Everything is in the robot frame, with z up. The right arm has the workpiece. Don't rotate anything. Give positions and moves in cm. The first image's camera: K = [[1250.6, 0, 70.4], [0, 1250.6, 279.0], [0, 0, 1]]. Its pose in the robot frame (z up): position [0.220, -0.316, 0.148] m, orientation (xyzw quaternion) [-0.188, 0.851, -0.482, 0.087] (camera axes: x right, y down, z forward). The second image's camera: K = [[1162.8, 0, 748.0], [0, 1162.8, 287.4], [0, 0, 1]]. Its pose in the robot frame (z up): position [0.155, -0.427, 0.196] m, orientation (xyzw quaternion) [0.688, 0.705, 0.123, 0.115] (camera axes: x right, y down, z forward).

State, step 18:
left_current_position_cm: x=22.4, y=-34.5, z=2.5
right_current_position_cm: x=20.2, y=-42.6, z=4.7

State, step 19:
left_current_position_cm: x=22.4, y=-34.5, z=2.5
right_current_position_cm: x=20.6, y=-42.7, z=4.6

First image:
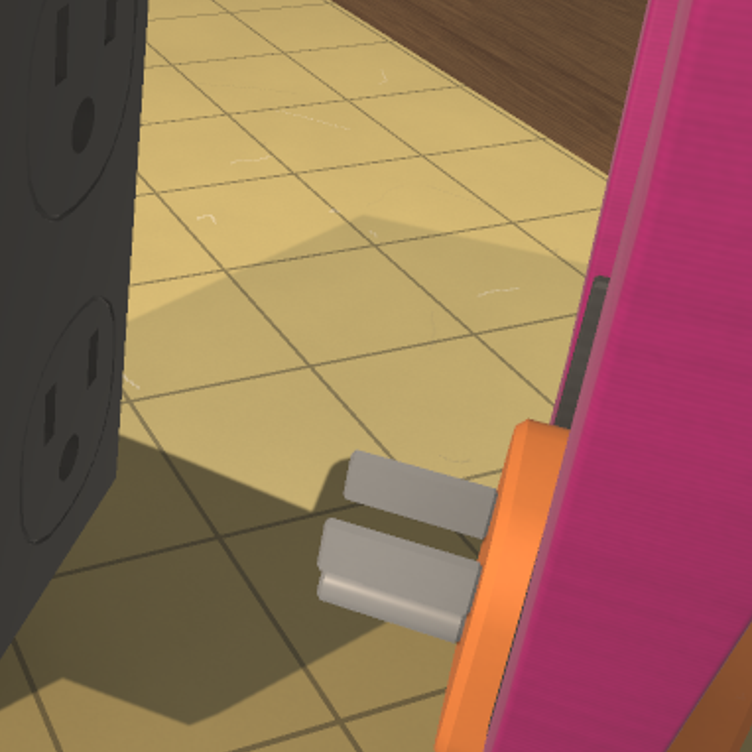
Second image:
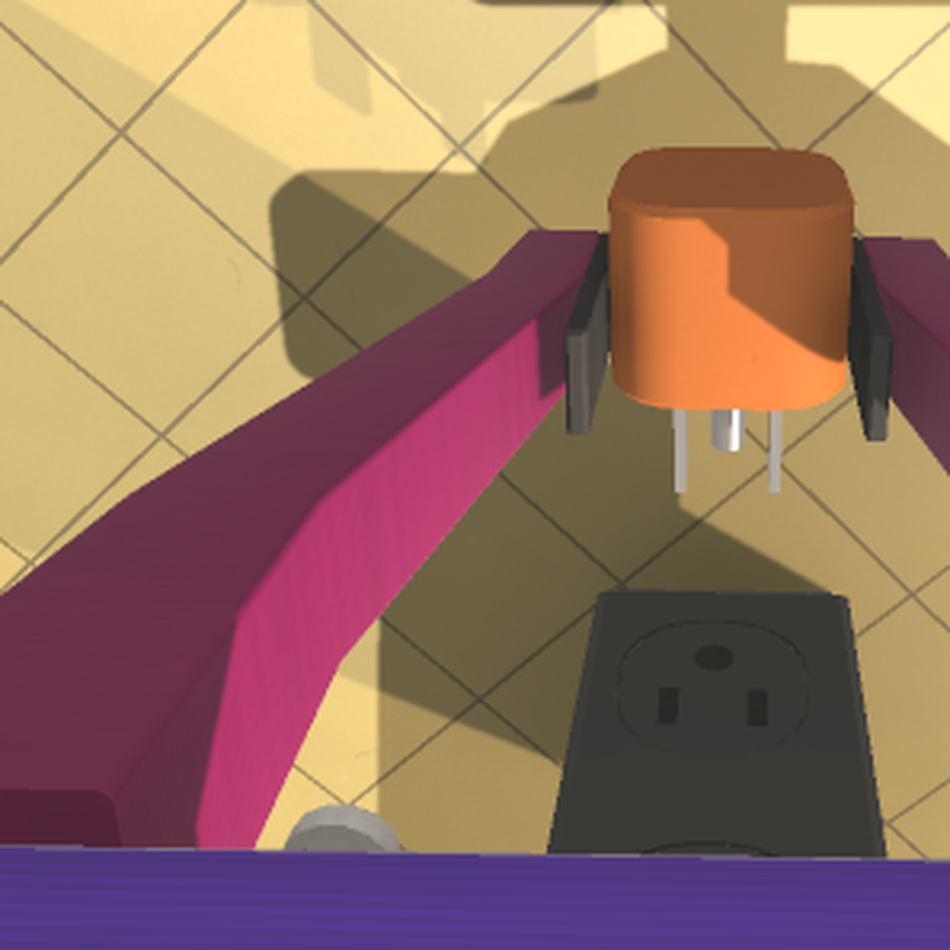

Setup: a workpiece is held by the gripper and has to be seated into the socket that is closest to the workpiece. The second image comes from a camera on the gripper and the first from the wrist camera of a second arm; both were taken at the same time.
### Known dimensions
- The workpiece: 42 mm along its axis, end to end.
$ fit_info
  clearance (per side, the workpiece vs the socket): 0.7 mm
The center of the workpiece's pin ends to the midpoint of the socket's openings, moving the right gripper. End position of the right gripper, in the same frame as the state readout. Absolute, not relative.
x=23.9, y=-42.8, z=5.1
